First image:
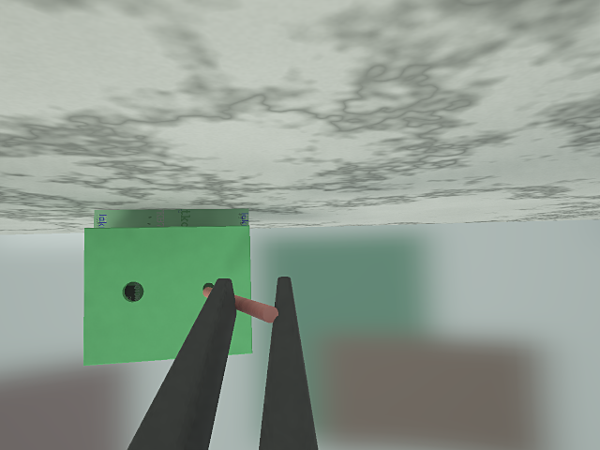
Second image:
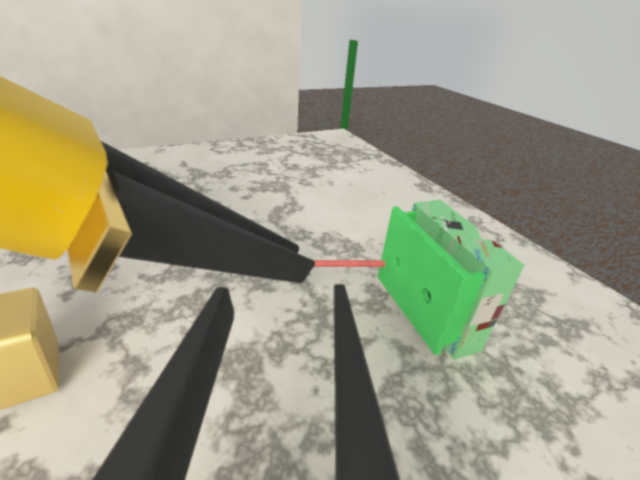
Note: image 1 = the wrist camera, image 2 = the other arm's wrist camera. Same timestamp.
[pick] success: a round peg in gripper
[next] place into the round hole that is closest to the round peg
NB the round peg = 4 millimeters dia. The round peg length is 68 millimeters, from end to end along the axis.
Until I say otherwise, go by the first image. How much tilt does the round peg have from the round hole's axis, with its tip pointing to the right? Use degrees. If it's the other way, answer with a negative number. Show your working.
Tip at [208, 292]
50 mm back along its center line: [247, 306]
If it were straight, that would be at [201, 308]
The difference has a component of 46.3 px to the right
At about 3.69 px/mm, that's 46.3 / 3.69 = 12.5 mm
Its back end leans asin(12.5 / 50) = 14° that way, so its tip points to the left
Answer: -14
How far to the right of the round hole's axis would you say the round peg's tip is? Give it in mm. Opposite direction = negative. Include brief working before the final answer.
Tip at [208, 292], round hole at [208, 288]
Gap along the axis ≈ 9.3 mm
Pushed straight in, it lands at [208, 290]
Its miss has a component of 0.0 px to the right
Scale that way ≈ 2.49 px/mm
Offset = 0.0 / 2.49 = 0.0 mm
Answer: 0.0
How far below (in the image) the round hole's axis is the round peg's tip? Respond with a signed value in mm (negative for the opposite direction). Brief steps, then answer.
Tip at [208, 292], round hole at [208, 288]
Gap along the axis ≈ 9.3 mm
Pushed straight in, it lands at [208, 290]
Its miss has a component of 1.6 px toward the bottom of the picture
Scale that way ≈ 2.45 px/mm
Offset = 1.6 / 2.45 = 0.7 mm
Answer: +0.7
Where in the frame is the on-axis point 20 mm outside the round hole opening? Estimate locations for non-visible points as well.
[207, 292]
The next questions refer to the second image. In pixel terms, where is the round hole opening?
[397, 262]
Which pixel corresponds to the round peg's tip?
[383, 263]
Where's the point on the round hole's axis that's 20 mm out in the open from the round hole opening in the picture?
[367, 267]
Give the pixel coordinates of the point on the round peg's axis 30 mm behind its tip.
[332, 263]
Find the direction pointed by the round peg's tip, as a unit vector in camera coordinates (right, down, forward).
[0.99, 0.01, 0.12]
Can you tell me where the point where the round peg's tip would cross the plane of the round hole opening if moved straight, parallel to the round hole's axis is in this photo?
[397, 261]
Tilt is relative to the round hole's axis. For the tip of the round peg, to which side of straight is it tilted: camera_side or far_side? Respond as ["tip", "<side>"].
["tip", "camera_side"]
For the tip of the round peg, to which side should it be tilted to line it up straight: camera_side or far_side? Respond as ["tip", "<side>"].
["tip", "far_side"]
